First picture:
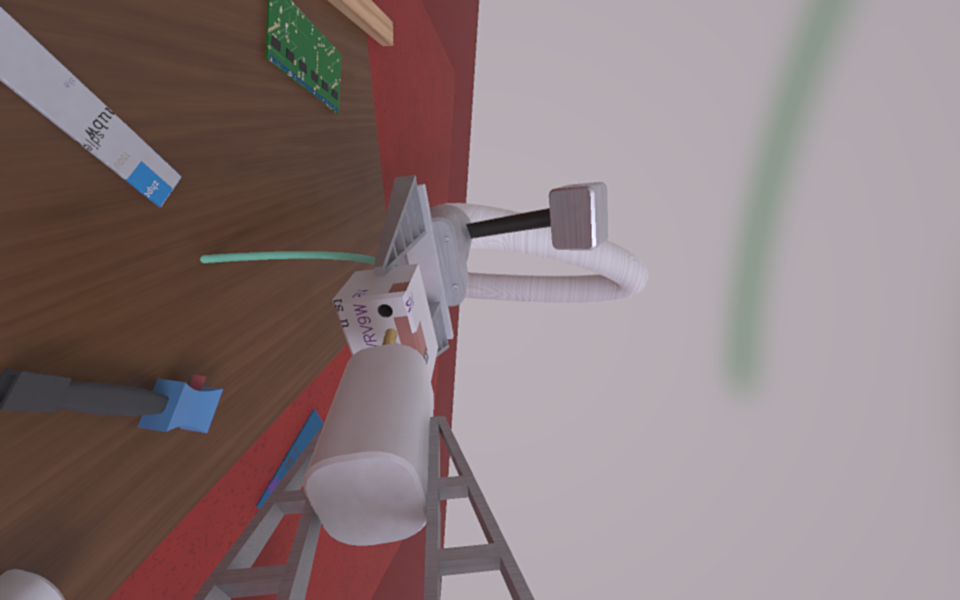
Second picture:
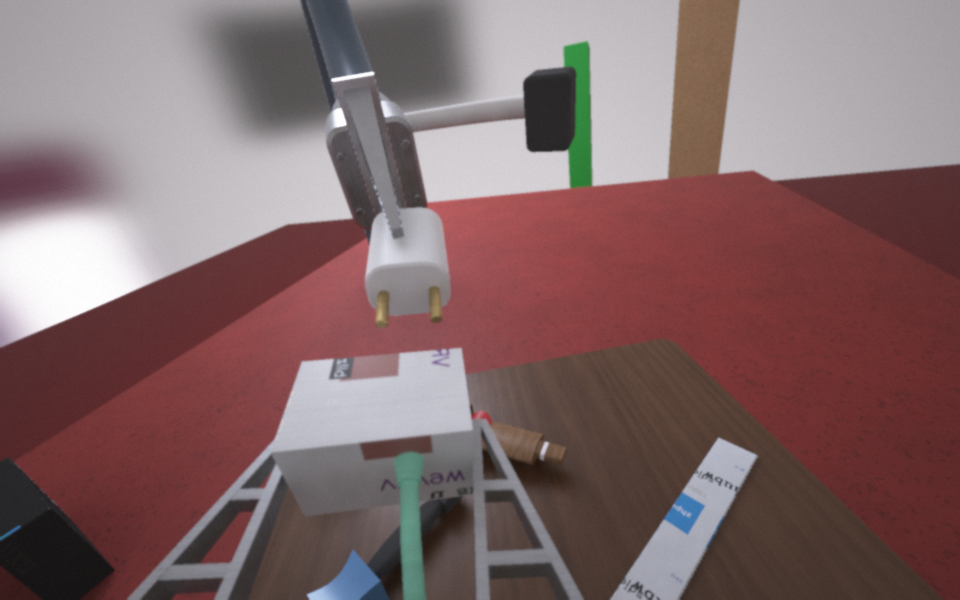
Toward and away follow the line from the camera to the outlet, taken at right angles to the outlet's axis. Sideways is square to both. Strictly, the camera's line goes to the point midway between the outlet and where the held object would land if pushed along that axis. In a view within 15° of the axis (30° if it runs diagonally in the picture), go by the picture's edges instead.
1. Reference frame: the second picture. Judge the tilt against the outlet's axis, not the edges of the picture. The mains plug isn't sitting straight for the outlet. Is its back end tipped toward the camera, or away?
Toward
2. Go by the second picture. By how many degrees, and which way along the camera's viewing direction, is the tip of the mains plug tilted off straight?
5.7° away from the camera
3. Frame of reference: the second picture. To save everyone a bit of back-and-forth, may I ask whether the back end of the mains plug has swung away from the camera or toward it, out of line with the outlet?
Toward
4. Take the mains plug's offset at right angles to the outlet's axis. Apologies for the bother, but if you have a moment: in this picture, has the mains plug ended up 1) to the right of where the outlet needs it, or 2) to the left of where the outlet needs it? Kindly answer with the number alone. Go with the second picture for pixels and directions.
2
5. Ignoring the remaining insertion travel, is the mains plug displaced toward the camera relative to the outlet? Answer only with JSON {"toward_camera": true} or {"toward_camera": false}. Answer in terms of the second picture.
{"toward_camera": true}
